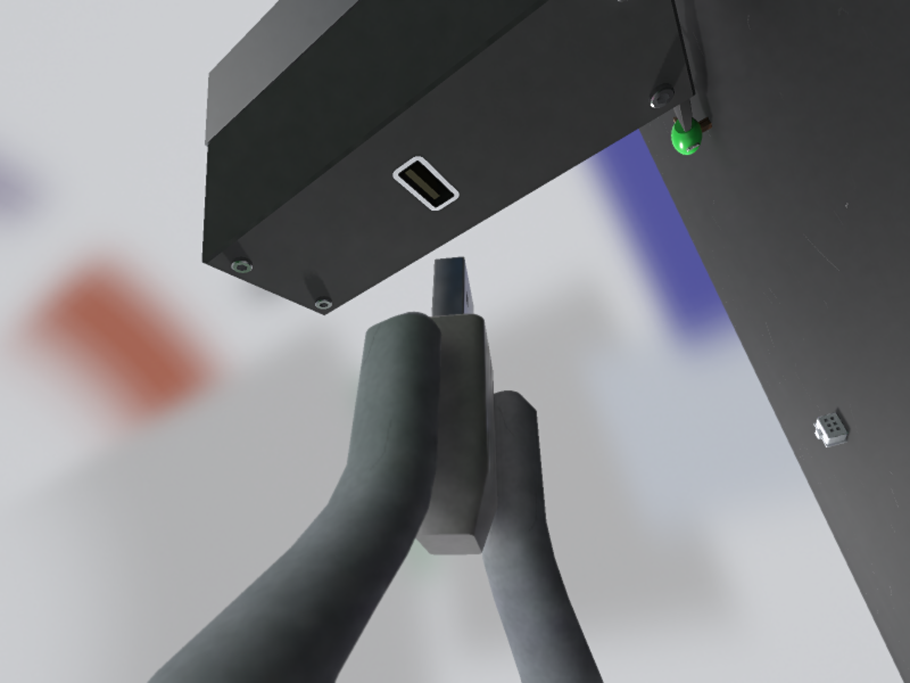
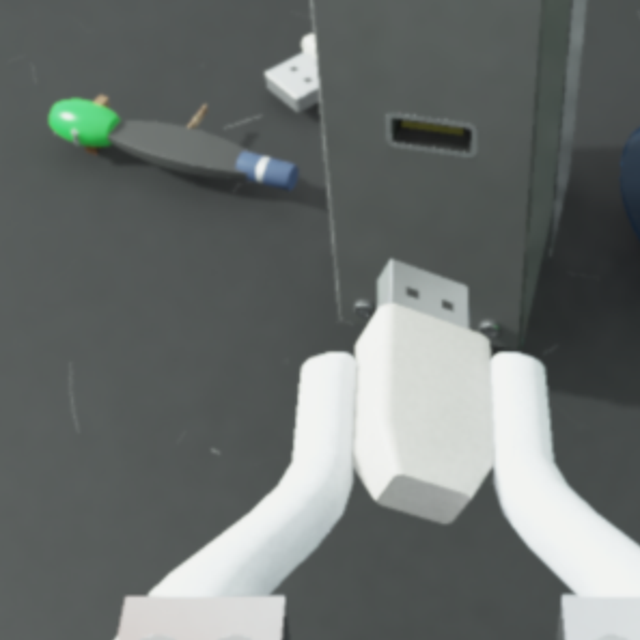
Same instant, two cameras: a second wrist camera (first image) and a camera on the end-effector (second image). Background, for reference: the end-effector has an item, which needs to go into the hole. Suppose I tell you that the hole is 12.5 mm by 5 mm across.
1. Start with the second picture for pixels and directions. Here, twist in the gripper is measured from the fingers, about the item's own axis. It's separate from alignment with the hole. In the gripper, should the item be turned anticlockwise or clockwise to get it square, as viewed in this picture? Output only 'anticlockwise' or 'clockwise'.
anticlockwise
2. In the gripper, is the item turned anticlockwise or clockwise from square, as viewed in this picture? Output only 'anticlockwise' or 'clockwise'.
clockwise
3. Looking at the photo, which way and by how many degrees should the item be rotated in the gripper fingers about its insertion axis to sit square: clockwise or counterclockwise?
counterclockwise, 25.8°
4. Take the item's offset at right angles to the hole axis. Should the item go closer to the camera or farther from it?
Closer
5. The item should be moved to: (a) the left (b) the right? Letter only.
a
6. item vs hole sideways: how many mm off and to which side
5.4 mm, right
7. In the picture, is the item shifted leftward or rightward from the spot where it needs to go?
It's shifted rightward.
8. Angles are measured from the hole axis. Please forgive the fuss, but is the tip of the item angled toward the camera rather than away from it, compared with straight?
No
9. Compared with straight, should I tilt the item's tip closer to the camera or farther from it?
Closer to the camera.
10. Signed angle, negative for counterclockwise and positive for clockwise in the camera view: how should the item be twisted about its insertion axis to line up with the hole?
-25.8°
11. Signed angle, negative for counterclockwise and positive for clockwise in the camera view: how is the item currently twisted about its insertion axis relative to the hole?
25.8°
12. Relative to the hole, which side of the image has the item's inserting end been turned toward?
Left
